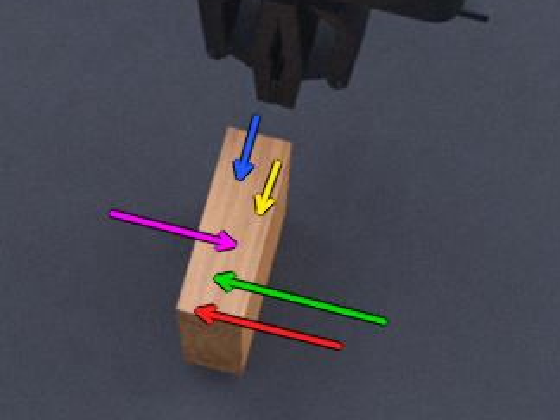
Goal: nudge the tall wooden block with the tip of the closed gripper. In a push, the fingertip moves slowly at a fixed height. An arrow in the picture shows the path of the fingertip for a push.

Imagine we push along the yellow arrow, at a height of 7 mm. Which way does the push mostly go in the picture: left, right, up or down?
down

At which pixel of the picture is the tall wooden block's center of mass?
(235, 257)

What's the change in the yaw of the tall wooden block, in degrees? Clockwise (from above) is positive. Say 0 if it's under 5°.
0
